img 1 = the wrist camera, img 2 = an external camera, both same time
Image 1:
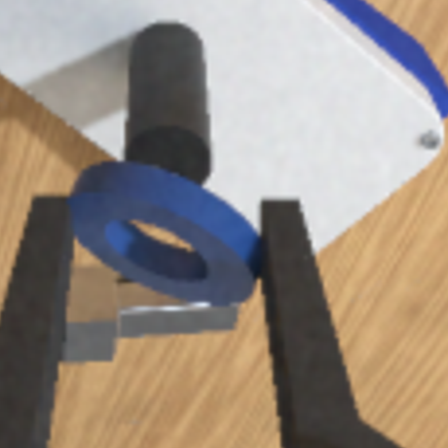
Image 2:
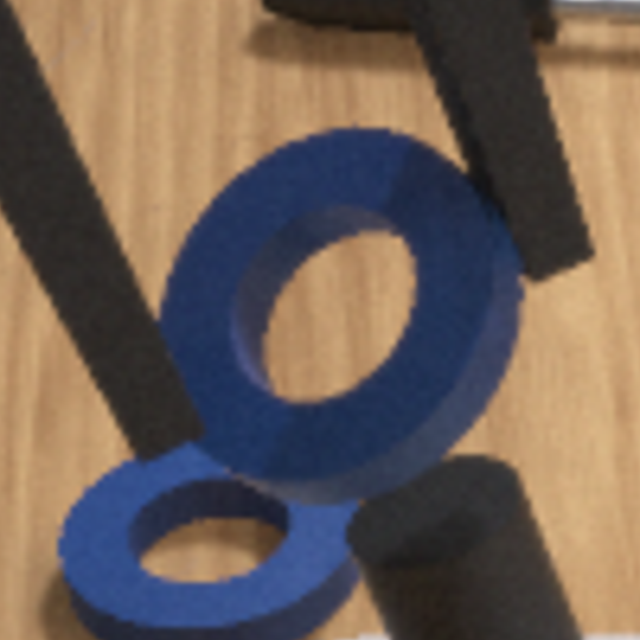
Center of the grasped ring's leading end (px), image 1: [168, 219]
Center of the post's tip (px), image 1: [167, 163]
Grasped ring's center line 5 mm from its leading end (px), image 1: [157, 247]
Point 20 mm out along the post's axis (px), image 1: [167, 241]
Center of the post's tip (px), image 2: [433, 511]
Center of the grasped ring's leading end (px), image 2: [355, 328]
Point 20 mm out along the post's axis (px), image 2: [356, 324]
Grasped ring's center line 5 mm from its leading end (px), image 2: [326, 305]
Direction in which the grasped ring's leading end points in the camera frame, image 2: [0.35, 0.28, 0.90]
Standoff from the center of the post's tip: 18.1 mm
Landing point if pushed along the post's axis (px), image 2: [425, 496]
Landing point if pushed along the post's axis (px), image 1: [168, 150]

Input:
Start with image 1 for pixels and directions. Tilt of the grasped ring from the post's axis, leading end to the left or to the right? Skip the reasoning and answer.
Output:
Right

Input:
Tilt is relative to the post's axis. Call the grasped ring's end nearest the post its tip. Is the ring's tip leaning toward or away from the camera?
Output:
It's leaning toward the camera.

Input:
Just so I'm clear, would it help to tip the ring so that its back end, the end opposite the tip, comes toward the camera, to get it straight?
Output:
Yes

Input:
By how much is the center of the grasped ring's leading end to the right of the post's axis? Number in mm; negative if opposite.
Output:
0.1

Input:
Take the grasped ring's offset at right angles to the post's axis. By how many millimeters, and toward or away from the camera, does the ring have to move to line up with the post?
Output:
2.7 mm away from the camera.
